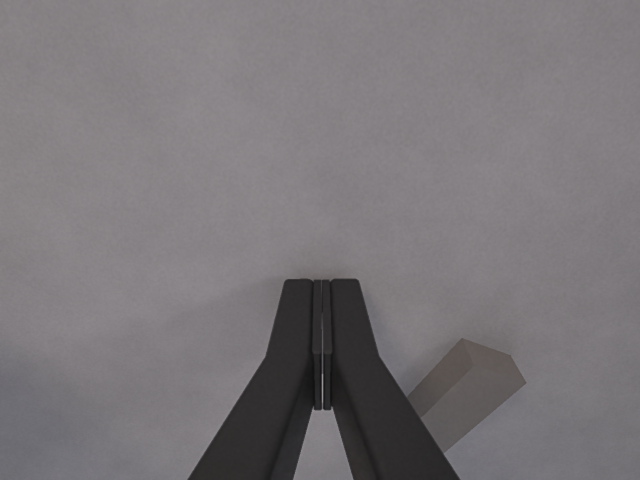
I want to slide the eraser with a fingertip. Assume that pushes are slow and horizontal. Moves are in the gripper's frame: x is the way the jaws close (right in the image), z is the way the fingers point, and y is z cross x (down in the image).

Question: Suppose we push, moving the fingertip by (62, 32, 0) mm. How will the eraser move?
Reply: It slides, and turns clockwise by about 50° (seen from above).
